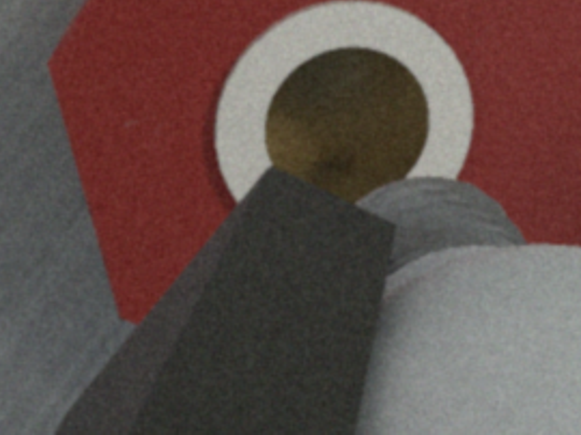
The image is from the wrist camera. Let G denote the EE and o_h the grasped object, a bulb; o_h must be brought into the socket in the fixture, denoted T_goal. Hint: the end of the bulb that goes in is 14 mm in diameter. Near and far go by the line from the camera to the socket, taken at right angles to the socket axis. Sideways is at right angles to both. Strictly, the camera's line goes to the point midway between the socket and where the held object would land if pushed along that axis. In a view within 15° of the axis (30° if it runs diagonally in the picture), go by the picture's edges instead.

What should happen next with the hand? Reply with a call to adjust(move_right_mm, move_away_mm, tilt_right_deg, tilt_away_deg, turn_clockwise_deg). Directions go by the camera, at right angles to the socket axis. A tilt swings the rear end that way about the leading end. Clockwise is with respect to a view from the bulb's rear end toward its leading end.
adjust(-0.2, 0.0, 0, 0, 0)

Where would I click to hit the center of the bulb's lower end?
(417, 273)

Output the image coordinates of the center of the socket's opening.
(349, 126)

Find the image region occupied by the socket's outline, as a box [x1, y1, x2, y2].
[264, 46, 429, 205]

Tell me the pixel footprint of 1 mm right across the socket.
10.9

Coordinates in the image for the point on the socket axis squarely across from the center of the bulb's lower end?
(414, 275)

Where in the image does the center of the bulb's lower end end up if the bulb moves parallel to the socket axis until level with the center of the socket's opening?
(351, 124)

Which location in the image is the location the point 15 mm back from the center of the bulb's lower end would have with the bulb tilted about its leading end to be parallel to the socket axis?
(464, 376)
